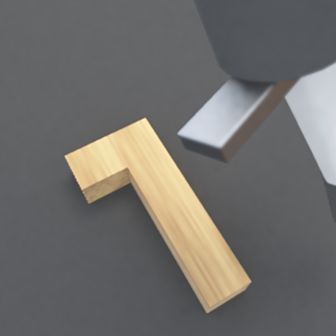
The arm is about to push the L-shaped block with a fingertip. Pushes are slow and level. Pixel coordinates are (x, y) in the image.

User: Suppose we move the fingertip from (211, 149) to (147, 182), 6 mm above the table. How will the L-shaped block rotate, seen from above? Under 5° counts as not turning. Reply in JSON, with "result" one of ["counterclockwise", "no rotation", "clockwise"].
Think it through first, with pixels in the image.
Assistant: In the image, it goes mostly left.
The center of mass is at (158, 200).
The push's line passes above the center of mass.
Pushing left, above the center of mass, turns it counterclockwise.
Answer: {"result": "counterclockwise"}
